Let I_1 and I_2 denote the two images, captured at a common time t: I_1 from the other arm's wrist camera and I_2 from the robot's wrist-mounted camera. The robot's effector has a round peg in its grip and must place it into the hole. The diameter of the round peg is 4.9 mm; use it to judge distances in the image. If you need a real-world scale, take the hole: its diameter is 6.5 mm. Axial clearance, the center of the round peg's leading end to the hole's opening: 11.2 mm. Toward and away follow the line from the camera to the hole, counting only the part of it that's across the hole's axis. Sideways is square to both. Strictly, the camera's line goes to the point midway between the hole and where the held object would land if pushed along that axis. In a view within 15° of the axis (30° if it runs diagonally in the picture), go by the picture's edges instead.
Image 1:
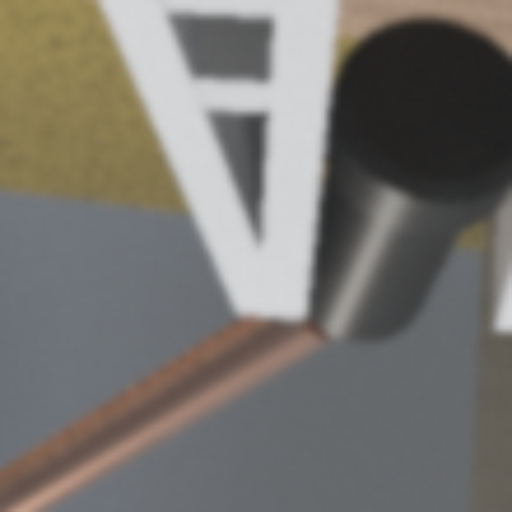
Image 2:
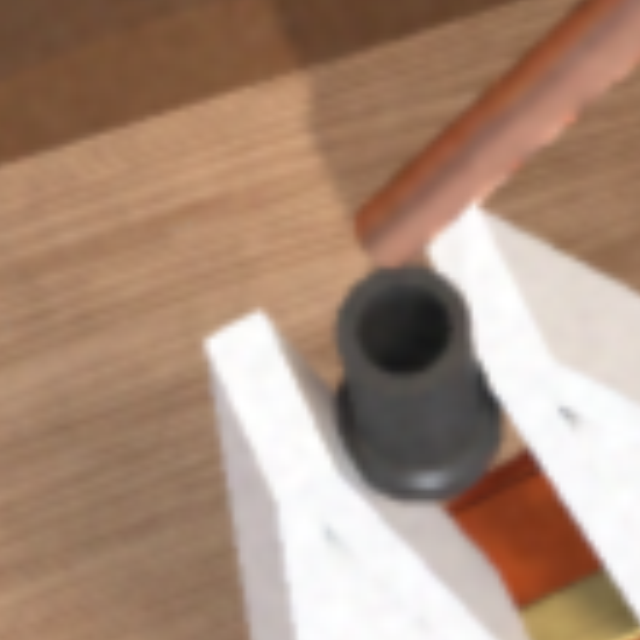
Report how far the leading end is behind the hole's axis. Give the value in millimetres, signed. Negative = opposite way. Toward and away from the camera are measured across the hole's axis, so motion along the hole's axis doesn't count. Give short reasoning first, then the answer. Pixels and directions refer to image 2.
Image 2: leading end at x=387, y=232, hole at x=404, y=329
Image 1: leading end at x=318, y=308, hole at x=358, y=278
Let g be the gap along the axis, d the offset away from image 2's camera, and s the offset to the right in image 2
s ≈ 0.1 mm
In image 2 it looks 6.3 mm out along the axis: 0.31 g + 0.95 d = 6.3
In image 1 it looks 3.1 mm out along the axis: 0.47 g - 0.73 d + 0.5 s = 3.1
Solving: g = 11.1 mm, d = 3.0 mm
=> 3.0
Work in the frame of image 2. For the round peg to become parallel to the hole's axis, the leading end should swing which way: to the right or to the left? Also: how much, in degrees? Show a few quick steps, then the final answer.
Leading end at x=387, y=232
30 mm back along its center line: x=620, y=21
If it were straight, that would be at x=355, y=51
The difference has a component of 269.4 px to the right
At about 17.77 px/mm, that's 269.4 / 17.77 = 15.2 mm
Its tail end leans asin(15.2 / 30) = 30° that way, so its leading end points to the left
=> Right, 30°
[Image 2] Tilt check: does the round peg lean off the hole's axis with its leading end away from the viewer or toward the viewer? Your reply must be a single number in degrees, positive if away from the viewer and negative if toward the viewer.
-2
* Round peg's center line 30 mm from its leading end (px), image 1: x=76, y=456
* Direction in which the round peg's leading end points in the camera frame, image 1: [0.62, -0.35, -0.70]
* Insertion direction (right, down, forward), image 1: [0.15, -0.36, -0.92]
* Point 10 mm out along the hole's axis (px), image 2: x=395, y=282
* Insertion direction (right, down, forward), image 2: [-0.02, 0.37, 0.93]
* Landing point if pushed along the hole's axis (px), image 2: x=397, y=287
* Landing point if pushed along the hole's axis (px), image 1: x=348, y=238
